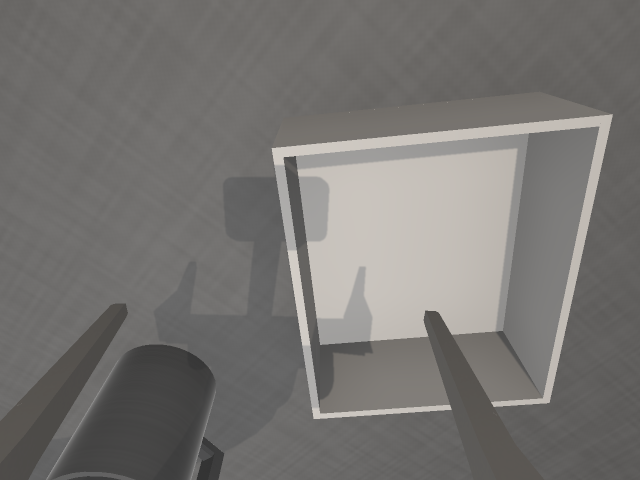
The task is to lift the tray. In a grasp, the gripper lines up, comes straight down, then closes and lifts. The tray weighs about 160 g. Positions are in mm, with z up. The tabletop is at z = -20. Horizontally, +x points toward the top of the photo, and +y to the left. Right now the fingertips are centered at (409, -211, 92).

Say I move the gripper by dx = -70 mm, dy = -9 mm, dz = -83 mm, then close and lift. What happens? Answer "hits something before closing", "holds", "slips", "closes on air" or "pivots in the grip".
holds
